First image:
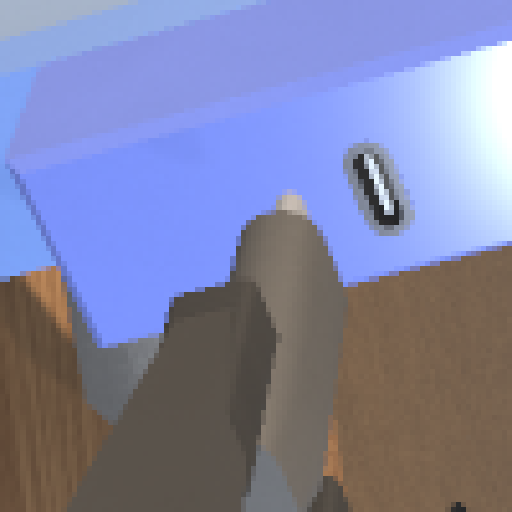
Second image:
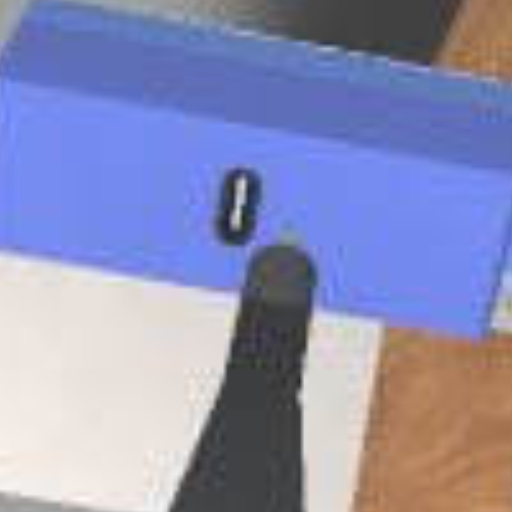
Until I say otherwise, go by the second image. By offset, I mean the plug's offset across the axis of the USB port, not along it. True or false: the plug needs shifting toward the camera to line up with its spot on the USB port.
True
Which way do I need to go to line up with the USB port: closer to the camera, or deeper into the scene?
Closer to the camera.
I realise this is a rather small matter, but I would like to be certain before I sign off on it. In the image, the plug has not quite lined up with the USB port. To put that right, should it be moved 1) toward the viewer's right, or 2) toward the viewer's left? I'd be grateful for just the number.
2
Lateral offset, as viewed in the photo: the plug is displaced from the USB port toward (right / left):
Right
